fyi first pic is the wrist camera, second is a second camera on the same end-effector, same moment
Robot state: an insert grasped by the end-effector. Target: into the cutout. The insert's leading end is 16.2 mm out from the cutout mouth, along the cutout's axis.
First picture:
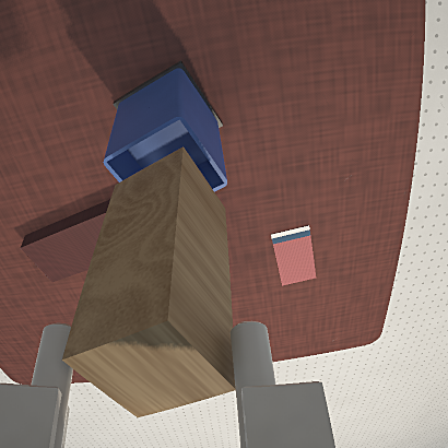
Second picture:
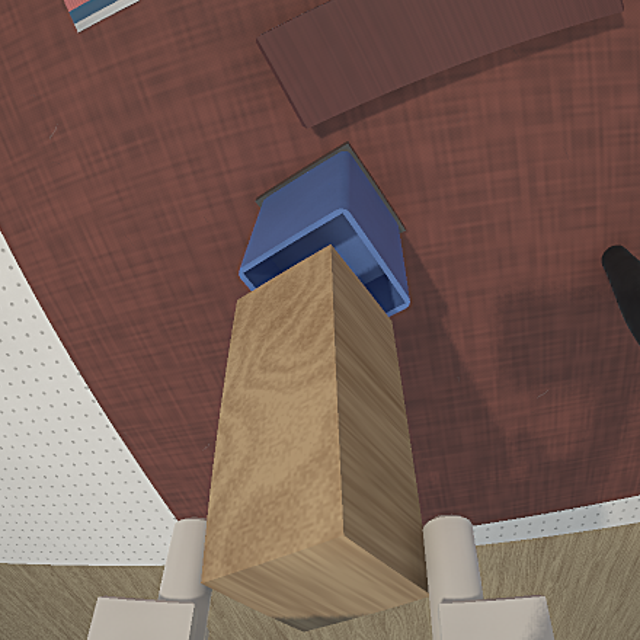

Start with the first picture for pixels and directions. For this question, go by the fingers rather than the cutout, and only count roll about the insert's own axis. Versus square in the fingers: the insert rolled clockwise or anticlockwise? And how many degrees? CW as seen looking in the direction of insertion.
Anticlockwise, 31 deg
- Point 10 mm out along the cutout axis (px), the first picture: x=165, y=185
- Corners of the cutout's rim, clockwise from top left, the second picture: x=242, y=273, x=342, y=212, x=405, y=302, x=310, y=352
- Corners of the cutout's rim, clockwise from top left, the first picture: x=106, y=161, x=179, y=119, x=224, y=183, x=155, y=217

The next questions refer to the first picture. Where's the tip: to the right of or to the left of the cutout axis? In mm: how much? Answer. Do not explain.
Right, 2 mm

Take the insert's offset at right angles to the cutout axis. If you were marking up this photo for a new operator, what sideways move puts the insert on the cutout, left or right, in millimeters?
Left, 2 mm

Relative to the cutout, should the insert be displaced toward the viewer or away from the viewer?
Toward the viewer
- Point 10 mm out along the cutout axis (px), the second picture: x=323, y=303
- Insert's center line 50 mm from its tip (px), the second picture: x=316, y=436
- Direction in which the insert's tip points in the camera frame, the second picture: [-0.06, -0.72, 0.69]
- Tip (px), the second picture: x=315, y=310
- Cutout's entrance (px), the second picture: x=325, y=287
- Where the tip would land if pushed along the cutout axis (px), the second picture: x=318, y=283

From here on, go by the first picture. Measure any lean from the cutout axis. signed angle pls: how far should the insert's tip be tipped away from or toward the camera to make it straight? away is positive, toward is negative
-5°
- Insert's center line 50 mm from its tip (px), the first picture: x=161, y=274

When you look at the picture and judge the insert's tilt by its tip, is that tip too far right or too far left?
The tip is too far right.

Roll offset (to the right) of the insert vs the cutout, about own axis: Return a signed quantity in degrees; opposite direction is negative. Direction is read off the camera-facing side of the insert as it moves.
0
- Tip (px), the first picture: x=170, y=196
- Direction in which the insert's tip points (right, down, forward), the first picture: [0.03, -0.59, 0.81]
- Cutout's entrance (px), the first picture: x=166, y=172
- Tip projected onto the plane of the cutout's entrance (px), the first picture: x=171, y=175
